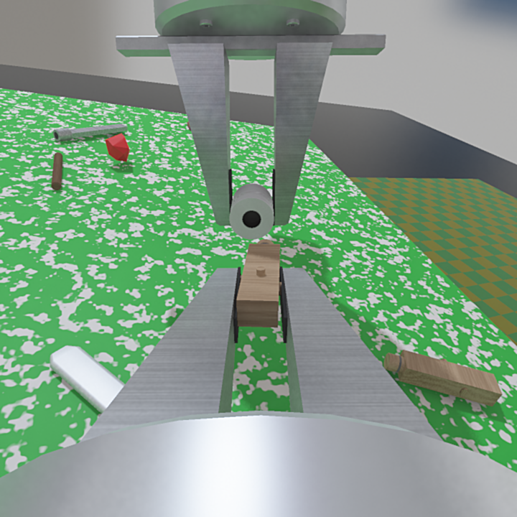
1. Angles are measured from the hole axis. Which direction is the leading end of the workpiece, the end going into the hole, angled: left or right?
right
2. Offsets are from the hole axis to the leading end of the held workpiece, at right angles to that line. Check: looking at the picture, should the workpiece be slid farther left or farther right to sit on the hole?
Farther left
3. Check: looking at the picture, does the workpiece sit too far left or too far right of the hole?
Too far right
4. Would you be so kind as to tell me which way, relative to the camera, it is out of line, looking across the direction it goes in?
Away from the camera
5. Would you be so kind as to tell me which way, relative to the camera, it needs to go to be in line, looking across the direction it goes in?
Toward the camera
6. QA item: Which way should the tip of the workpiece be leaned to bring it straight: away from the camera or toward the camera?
The tip should be leaned 4° toward the camera.
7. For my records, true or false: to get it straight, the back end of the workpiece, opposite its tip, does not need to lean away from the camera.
False
